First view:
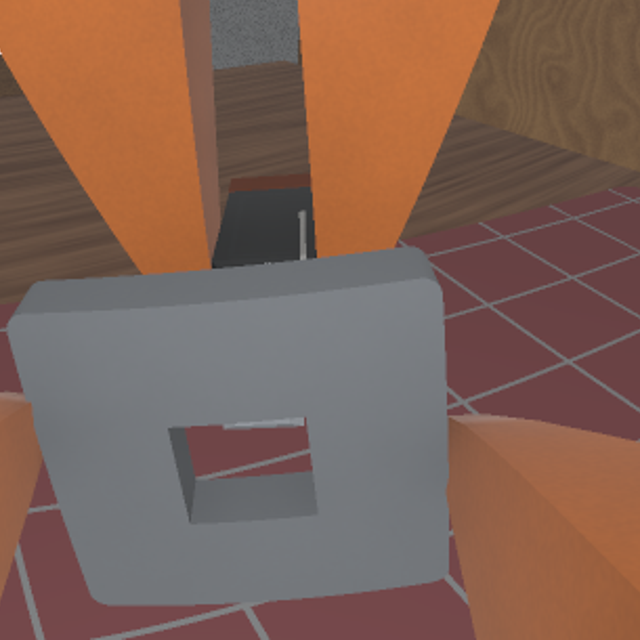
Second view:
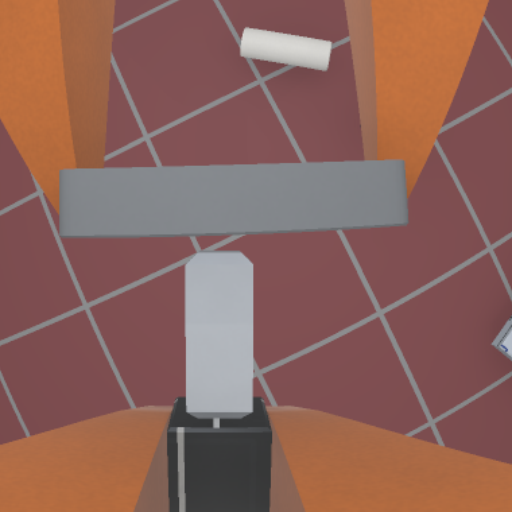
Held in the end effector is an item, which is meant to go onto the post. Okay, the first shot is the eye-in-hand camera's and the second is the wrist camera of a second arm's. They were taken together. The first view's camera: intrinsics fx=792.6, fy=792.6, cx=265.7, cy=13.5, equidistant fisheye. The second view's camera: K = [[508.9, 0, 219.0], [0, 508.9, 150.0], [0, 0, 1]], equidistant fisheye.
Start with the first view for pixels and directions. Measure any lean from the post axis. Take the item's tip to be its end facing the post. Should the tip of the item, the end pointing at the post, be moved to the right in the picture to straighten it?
Yes
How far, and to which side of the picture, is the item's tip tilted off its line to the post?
2° to the left
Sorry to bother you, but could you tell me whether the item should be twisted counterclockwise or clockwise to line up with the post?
Clockwise
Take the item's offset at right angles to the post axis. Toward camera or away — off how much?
2.4 mm away from the camera.
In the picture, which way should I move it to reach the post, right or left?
right
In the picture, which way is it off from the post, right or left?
left
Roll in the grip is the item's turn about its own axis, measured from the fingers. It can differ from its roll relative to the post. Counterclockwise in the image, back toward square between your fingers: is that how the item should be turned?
No
